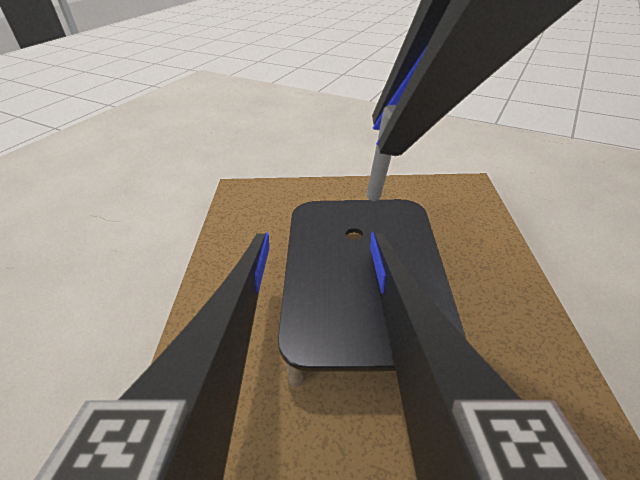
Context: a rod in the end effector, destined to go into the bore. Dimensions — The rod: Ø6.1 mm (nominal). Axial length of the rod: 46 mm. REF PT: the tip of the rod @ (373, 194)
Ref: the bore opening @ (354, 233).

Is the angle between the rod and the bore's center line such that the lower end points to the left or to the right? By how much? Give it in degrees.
left, 5 deg
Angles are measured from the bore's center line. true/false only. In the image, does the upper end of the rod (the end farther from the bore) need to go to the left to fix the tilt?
true
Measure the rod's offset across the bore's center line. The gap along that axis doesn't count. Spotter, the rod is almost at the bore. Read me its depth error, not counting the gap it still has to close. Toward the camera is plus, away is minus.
-1.2 mm
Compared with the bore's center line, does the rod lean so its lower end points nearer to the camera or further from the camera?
further
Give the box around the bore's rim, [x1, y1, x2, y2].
[345, 228, 363, 239]
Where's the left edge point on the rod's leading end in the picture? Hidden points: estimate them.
(366, 194)
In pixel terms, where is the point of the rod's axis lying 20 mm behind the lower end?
(380, 164)
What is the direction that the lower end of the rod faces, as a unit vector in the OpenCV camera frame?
[-0.01, 0.46, 0.89]
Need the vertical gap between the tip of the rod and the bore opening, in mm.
20.6 mm
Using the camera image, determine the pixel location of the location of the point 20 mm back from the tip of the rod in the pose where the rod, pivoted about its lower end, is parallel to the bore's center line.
(376, 151)
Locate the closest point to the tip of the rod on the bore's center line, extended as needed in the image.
(355, 195)
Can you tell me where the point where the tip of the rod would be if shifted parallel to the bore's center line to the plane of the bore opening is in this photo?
(371, 232)
